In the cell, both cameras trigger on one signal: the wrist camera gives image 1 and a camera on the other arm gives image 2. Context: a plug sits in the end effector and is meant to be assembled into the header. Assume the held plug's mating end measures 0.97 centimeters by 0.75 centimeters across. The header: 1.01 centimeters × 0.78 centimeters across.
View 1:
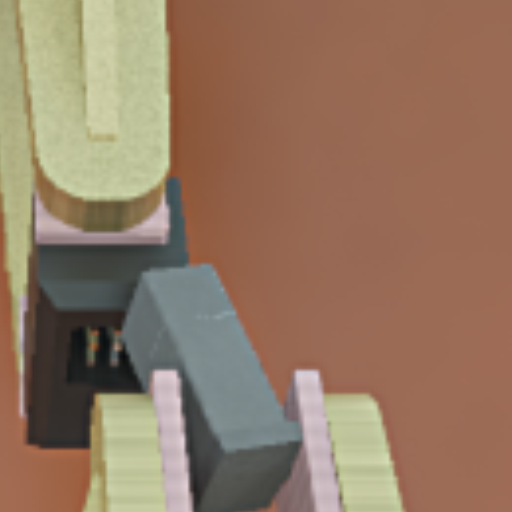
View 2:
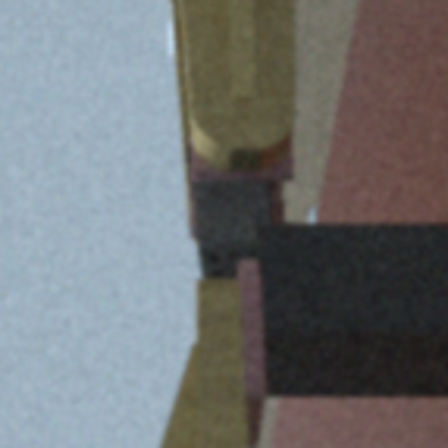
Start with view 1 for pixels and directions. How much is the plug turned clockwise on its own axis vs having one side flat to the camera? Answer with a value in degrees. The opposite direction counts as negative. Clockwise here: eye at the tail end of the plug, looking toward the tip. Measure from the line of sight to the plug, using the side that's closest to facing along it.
29
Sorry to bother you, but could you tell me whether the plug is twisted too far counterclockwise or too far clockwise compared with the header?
Clockwise
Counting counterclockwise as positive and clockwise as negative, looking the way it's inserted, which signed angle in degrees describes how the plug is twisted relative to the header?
-8°
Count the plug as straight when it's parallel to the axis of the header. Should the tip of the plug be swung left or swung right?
It should be swung right.
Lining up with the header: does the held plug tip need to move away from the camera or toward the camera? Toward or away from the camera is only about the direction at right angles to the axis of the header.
away
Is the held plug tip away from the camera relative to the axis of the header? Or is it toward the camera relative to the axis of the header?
toward
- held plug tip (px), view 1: (165, 299)
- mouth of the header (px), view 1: (106, 357)
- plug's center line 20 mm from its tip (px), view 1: (241, 468)
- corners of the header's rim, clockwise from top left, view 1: (71, 327), (149, 327), (138, 385), (65, 384)
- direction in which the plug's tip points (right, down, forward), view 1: [-0.27, -0.79, 0.55]
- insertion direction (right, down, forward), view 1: [-0.01, -0.82, 0.57]
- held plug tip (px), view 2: (239, 263)
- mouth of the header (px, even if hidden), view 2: (335, 250)
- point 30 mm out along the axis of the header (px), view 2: (318, 68)
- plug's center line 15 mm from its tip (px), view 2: (232, 191)
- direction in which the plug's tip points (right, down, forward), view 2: [0.03, 0.66, -0.75]
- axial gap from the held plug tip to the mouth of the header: 1 mm
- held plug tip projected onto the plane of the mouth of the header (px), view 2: (239, 272)
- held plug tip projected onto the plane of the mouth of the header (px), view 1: (164, 289)
